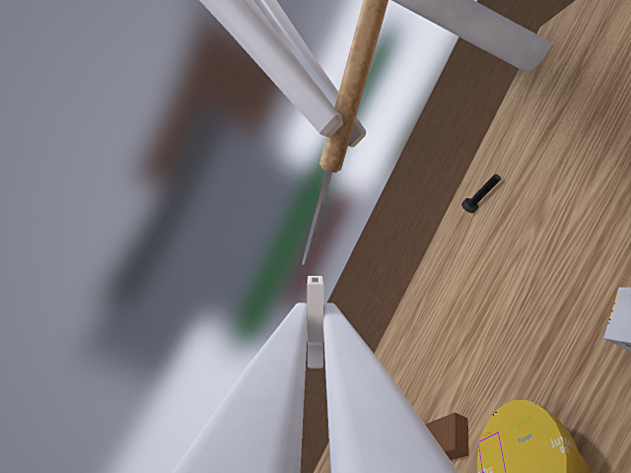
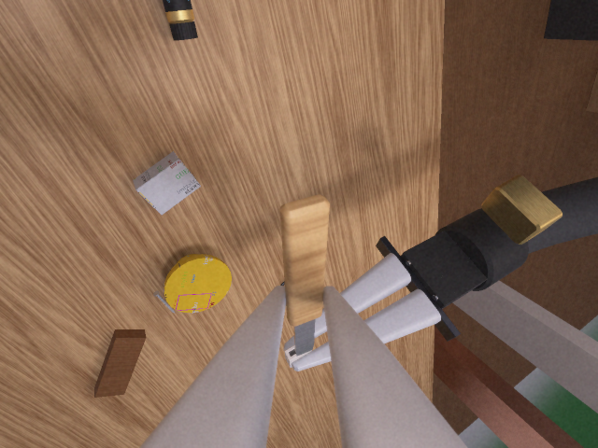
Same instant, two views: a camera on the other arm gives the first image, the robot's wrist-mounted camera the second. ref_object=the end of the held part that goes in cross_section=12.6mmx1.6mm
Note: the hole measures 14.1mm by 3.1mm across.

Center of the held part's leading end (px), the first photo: [304, 261]
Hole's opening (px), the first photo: [315, 279]
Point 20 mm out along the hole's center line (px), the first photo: [315, 237]
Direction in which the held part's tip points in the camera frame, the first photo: [-0.26, 0.95, 0.20]
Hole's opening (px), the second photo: [298, 348]
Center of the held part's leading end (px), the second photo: [304, 352]
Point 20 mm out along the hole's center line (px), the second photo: [298, 343]
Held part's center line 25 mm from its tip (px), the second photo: [304, 333]
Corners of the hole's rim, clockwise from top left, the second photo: [288, 352], [306, 341], [308, 345], [290, 356]
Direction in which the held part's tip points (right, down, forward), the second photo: [0.01, 0.72, 0.69]
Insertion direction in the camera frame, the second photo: [-0.01, 0.49, 0.87]
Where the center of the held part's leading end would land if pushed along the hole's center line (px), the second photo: [304, 354]
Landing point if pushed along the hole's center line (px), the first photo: [304, 279]

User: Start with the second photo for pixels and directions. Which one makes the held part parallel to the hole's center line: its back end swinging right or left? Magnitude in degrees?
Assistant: 1° right

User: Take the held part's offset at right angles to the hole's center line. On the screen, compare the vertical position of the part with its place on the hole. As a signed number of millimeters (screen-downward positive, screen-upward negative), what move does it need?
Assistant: -3.7 mm

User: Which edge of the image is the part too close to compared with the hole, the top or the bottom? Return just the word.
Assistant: bottom

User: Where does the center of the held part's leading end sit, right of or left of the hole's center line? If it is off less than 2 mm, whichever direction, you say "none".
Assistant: Right

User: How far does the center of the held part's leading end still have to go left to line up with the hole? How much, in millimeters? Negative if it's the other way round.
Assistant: +3.7

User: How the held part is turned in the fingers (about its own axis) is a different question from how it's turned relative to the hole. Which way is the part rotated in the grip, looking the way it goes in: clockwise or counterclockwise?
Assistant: counterclockwise

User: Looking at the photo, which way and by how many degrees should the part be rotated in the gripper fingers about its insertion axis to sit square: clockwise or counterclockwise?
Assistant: clockwise, 23°

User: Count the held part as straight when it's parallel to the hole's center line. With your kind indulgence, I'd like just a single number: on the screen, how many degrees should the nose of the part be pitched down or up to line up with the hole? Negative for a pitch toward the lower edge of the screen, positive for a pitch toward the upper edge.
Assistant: +17°

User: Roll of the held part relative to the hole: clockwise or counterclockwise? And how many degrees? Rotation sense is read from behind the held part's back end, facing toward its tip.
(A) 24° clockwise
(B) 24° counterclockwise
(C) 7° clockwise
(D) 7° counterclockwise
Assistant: C

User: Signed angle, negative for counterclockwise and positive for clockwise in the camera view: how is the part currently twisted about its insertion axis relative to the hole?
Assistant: 7°
